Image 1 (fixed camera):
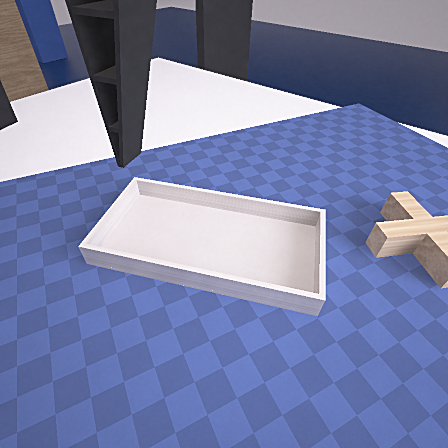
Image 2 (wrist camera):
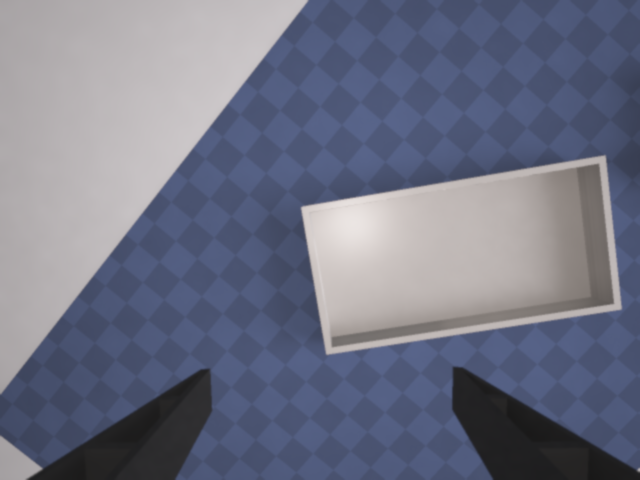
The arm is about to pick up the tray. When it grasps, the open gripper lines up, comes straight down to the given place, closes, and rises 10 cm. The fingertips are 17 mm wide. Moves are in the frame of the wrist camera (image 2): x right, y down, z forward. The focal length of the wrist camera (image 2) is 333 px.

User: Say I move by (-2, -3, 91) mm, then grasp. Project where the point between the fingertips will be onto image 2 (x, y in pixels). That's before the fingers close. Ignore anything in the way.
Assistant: (322, 323)

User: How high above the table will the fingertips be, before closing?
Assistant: 8 mm

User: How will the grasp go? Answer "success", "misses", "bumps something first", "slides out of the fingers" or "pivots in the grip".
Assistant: bumps something first
